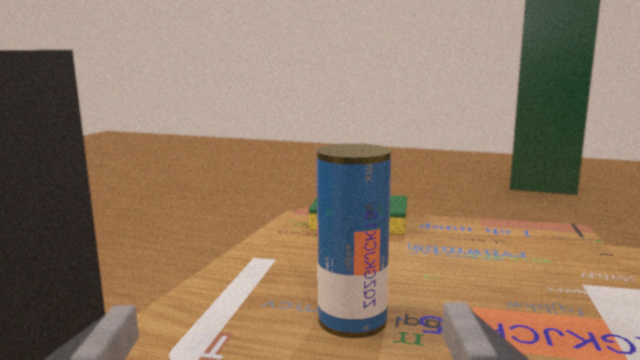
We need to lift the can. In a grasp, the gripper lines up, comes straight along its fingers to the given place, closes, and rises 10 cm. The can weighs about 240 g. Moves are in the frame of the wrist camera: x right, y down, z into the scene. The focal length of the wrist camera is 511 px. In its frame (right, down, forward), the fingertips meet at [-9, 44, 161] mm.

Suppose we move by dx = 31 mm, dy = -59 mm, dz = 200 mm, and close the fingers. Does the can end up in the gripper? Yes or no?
Yes

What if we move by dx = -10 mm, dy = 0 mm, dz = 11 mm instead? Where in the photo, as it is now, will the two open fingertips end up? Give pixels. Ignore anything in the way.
[120, 312] and [405, 310]

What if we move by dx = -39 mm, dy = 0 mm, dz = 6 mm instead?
[25, 317] and [318, 314]

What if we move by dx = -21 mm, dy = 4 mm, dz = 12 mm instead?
[88, 325] and [371, 322]

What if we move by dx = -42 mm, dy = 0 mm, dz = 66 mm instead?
[97, 280] and [313, 278]
